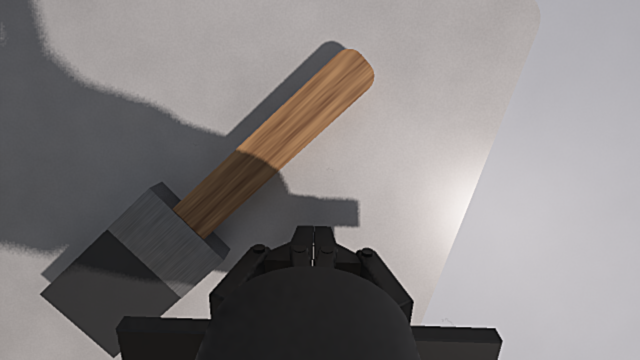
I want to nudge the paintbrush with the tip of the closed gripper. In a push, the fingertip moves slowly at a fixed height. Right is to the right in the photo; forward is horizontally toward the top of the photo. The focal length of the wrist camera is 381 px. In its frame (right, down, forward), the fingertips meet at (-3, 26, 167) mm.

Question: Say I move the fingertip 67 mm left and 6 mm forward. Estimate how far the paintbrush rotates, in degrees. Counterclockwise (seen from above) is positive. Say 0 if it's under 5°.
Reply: 0

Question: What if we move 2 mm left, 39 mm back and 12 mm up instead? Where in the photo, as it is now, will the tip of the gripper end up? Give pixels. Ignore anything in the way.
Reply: (307, 334)

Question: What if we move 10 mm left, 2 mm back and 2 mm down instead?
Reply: (291, 240)

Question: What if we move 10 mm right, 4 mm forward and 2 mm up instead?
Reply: (337, 232)

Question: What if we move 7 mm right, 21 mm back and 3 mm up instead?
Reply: (329, 285)

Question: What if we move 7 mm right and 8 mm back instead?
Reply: (329, 256)
